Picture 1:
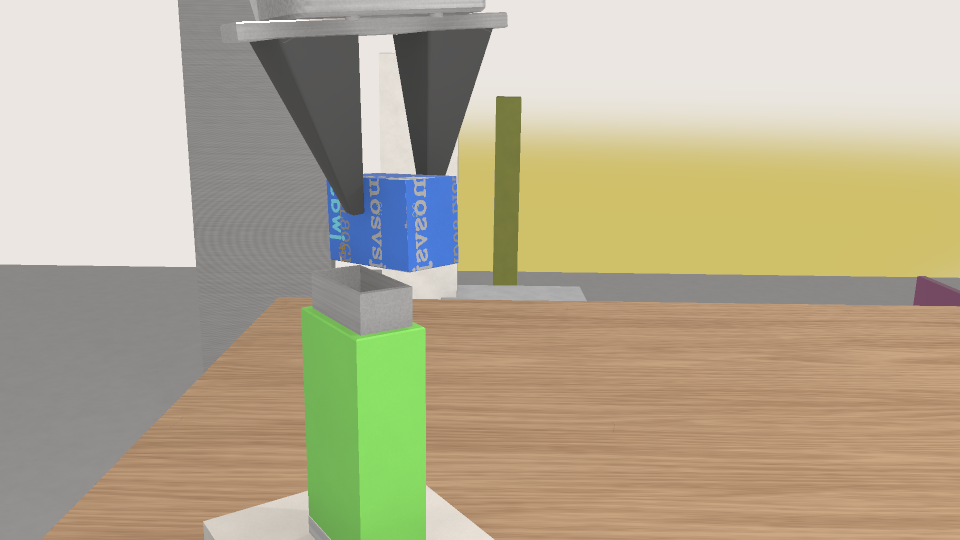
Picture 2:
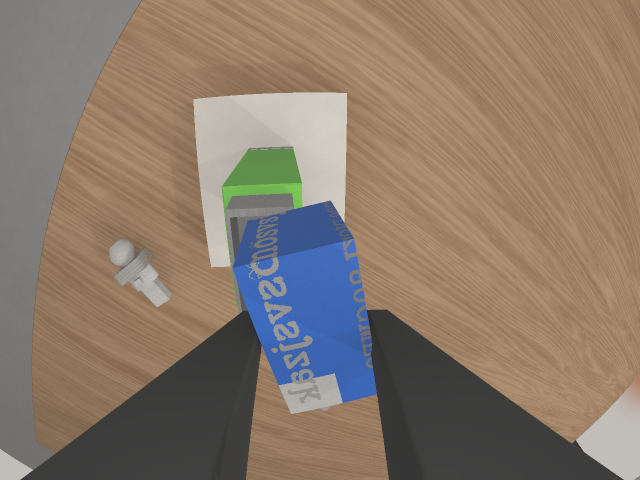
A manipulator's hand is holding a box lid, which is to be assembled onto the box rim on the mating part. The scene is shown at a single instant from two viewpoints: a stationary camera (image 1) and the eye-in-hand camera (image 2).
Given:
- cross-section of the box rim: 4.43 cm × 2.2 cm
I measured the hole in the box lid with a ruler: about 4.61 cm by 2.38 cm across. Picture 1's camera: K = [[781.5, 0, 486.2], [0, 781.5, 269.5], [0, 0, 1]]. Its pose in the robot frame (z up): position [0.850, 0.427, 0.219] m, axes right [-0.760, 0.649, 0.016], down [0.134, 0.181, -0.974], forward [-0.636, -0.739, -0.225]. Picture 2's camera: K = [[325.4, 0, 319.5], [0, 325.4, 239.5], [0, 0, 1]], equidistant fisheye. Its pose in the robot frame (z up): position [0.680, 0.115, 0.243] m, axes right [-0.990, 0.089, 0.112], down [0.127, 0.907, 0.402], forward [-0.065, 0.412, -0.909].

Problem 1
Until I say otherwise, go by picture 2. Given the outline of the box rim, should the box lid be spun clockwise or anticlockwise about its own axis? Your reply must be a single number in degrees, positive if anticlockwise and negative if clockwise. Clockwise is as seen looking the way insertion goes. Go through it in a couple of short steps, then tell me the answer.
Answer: Across its leading end, its midline runs from [268, 287] to [344, 269]
Matched to the box rim, that would run from [267, 280] to [345, 276]
So it's rolled about 12° anticlockwise
Final answer: -12
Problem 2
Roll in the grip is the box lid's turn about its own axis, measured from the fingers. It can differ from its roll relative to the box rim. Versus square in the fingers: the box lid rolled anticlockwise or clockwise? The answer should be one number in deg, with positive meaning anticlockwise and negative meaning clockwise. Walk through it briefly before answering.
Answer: Across its leading end, its midline runs from [268, 287] to [344, 269]
Square in the fingers, that would run from [267, 280] to [345, 276]
So it's rolled about 12° anticlockwise
Final answer: 12
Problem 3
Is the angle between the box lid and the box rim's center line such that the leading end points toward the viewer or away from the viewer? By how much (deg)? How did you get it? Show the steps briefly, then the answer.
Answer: Leading end at [306, 278]
30 mm back along its center line: [315, 333]
If it were straight, that would be at [315, 338]
The difference has a component of 5.2 px toward the viewer
At about 2.98 px/mm, that's 5.2 / 2.98 = 1.7 mm
Its rear end leans asin(1.7 / 30) = 3° that way, so its leading end points away from the viewer
Final answer: 3 degrees away
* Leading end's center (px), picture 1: [393, 261]
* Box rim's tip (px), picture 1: [360, 278]
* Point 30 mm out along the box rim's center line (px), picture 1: [358, 202]
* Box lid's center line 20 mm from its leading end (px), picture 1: [391, 211]
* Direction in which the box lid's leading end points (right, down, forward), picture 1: [0.02, 0.98, 0.18]
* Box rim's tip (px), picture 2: [263, 269]
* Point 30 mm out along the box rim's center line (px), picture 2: [259, 324]
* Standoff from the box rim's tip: 5.5 mm
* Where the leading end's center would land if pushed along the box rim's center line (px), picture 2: [305, 270]
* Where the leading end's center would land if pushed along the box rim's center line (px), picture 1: [393, 274]
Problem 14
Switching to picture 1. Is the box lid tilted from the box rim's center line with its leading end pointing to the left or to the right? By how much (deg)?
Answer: 2 degrees right
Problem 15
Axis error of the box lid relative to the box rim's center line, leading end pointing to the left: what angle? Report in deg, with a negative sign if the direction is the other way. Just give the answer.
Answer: -2
